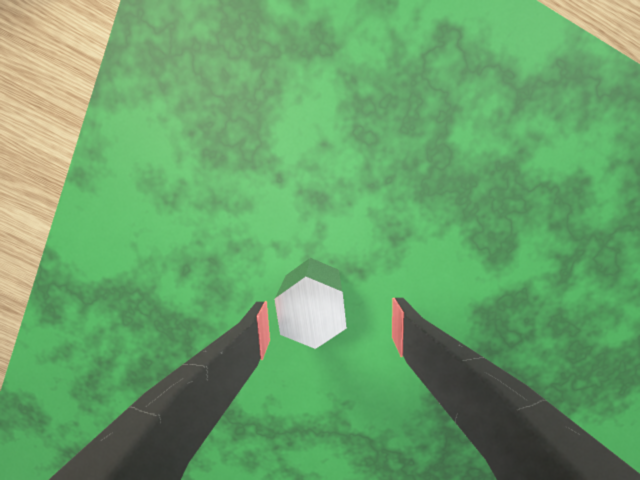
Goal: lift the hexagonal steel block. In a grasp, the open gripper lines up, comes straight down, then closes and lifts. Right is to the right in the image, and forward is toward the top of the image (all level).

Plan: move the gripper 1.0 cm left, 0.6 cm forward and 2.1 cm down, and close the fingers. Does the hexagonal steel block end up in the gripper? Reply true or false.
true

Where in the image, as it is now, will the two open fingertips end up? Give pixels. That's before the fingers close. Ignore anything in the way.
(258, 294) and (365, 291)

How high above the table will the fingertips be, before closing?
2.2 cm
